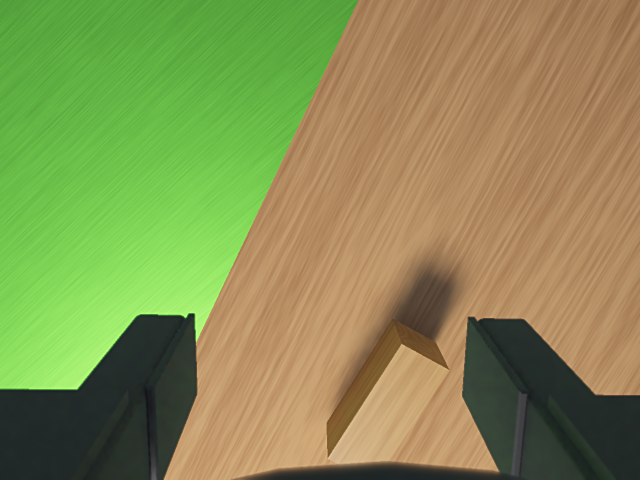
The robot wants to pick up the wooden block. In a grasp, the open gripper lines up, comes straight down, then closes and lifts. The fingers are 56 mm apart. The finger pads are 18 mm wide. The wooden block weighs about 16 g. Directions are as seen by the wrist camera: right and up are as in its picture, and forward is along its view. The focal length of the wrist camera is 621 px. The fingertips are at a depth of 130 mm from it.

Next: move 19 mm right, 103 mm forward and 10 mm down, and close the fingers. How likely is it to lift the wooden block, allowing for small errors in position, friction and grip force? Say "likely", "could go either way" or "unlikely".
could go either way

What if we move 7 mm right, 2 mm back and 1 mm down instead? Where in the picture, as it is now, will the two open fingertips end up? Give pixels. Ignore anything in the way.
(228, 358) and (499, 361)

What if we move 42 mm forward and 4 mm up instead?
(226, 310) and (429, 312)

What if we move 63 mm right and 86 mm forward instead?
(428, 308) and (589, 310)

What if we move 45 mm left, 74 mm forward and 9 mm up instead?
(105, 284) and (276, 287)

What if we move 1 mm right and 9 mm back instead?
(193, 363) and (481, 366)
